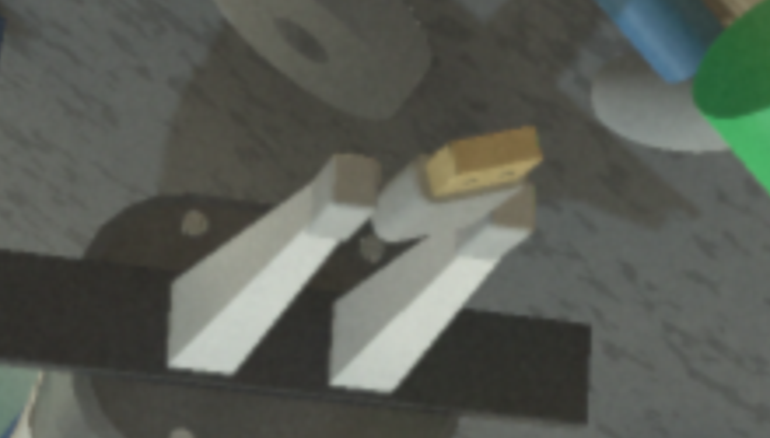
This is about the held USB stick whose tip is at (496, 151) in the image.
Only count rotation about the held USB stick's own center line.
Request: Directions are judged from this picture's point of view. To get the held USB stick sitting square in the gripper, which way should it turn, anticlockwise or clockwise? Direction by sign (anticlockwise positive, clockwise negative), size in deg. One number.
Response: -19
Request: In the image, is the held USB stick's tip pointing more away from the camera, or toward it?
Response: toward
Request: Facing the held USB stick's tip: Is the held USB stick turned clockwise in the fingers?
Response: no
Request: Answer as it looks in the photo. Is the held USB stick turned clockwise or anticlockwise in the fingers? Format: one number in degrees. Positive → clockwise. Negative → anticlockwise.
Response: -19
